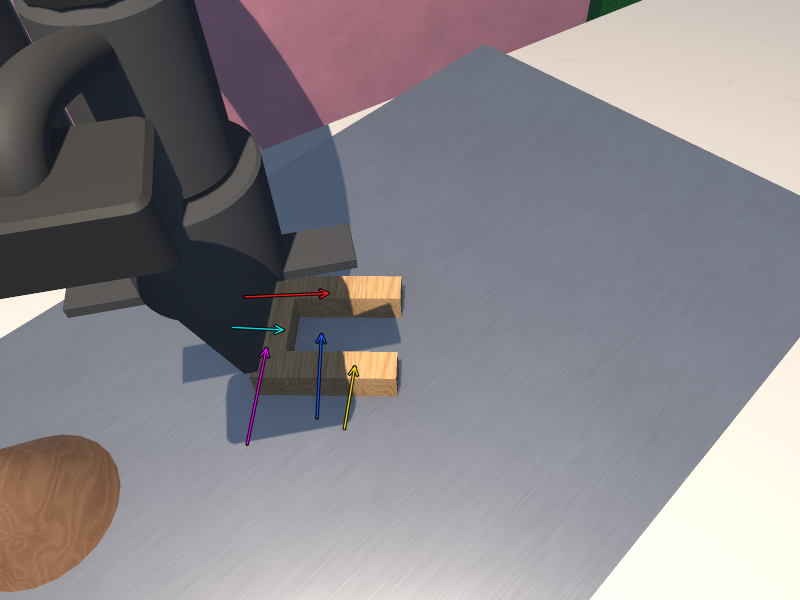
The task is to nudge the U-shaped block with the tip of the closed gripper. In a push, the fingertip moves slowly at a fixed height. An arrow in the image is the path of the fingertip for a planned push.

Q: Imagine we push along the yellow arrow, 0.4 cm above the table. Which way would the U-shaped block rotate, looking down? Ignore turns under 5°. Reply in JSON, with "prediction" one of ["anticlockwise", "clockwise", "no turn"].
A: {"prediction": "anticlockwise"}

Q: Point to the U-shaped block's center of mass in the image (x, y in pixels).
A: [321, 333]
